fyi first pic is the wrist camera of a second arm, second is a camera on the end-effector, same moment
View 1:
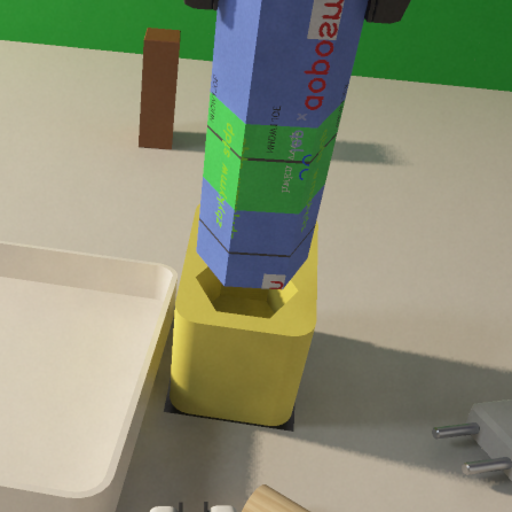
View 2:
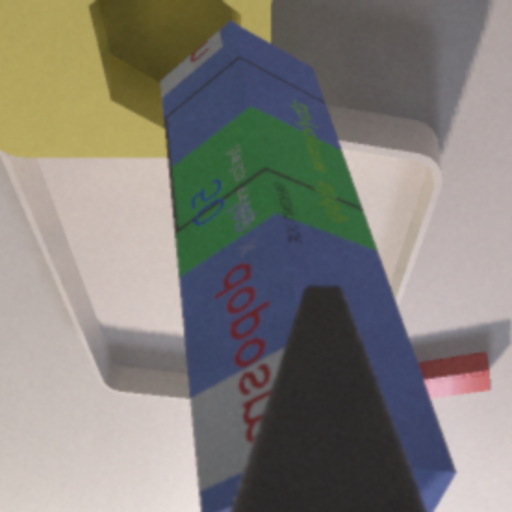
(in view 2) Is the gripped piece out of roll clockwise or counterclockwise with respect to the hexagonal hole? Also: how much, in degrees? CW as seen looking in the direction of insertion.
Counterclockwise, 6°
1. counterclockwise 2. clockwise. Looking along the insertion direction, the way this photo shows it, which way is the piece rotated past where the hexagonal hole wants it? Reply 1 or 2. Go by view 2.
1
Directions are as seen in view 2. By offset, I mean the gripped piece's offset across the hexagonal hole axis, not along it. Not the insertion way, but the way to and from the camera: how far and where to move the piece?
1.4 mm closer to the camera
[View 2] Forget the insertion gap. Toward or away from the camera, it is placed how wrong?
Too far away from the camera
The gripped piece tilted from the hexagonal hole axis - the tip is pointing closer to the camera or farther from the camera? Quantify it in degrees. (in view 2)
0°
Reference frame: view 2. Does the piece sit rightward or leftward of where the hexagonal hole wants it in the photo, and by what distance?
Rightward, 13.2 mm
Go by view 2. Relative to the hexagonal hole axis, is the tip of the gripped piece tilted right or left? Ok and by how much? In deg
0°
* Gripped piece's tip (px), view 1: [251, 255]
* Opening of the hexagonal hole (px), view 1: [246, 283]
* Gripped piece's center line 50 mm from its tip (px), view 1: [275, 110]
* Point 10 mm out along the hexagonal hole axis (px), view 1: [250, 262]
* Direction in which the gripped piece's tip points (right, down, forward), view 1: [-0.03, 0.69, 0.72]
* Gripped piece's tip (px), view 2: [243, 120]
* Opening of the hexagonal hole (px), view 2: [173, 58]
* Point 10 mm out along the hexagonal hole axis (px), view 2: [175, 82]
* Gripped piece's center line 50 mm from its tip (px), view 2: [280, 287]
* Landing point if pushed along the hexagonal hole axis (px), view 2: [230, 61]
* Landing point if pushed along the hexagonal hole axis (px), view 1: [243, 309]
